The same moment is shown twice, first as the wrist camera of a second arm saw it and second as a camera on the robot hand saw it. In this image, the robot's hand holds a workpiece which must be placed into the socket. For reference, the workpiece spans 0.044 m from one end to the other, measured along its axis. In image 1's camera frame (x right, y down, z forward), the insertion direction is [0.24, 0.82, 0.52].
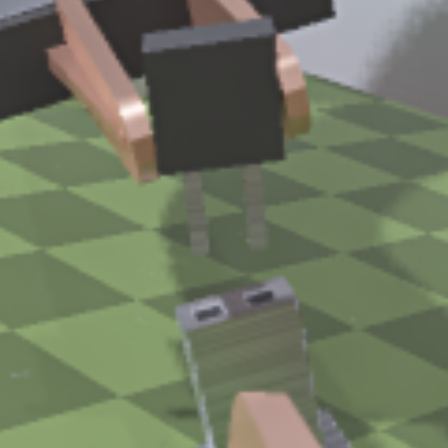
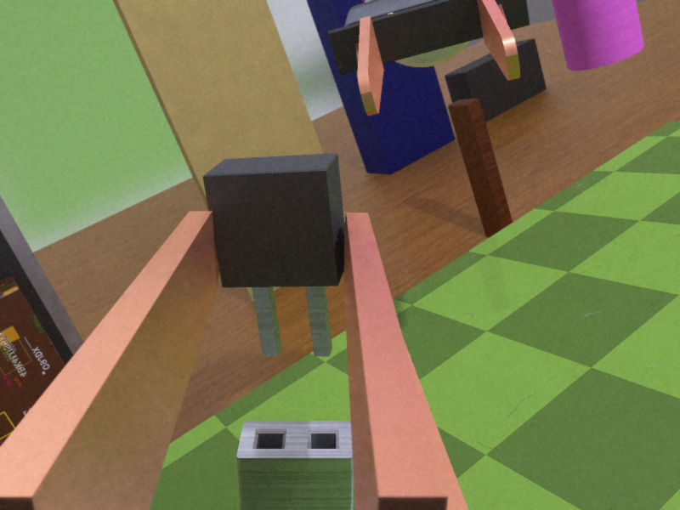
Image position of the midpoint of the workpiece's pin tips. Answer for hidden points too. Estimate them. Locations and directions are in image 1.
[229, 248]

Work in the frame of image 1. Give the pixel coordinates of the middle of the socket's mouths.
[235, 303]

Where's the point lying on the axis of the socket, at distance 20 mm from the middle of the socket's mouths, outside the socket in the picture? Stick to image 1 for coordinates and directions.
[217, 219]

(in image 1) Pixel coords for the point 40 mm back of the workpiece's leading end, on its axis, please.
[209, 54]

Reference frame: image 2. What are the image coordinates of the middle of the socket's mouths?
[296, 438]

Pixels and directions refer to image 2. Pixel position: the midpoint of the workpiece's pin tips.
[297, 352]

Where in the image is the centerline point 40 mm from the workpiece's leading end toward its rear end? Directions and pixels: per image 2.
[274, 183]

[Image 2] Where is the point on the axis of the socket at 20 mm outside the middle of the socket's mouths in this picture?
[294, 361]

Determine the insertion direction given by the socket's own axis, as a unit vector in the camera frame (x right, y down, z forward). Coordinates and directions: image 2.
[-0.01, 0.93, 0.37]

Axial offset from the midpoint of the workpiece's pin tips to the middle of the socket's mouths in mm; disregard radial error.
17 mm

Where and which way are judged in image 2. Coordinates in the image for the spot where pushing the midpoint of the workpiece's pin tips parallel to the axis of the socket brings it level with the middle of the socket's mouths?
[298, 414]

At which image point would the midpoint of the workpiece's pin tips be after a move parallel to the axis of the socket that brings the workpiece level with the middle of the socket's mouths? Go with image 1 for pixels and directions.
[244, 320]

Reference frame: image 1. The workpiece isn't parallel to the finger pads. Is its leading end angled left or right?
left

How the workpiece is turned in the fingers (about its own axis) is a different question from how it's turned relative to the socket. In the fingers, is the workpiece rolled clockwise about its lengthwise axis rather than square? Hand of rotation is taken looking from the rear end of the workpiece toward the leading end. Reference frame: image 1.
yes

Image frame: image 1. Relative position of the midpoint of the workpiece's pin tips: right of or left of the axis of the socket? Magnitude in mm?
right, 1 mm

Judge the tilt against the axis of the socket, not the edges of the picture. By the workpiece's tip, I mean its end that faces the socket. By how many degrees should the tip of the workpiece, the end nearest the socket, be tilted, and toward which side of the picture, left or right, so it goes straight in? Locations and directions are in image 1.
5.7° to the right

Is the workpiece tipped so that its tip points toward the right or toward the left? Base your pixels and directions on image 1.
Its tip points toward the left.

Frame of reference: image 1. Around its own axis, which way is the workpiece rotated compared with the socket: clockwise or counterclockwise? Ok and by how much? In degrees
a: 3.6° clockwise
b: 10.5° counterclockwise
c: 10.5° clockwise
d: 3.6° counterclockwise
c

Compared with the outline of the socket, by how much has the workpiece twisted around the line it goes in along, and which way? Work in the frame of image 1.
Clockwise, 10.5°.

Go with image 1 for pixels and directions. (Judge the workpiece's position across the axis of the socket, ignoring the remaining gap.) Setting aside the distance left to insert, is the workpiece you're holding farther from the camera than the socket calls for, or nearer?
Nearer

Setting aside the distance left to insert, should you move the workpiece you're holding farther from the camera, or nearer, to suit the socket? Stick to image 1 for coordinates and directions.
Farther
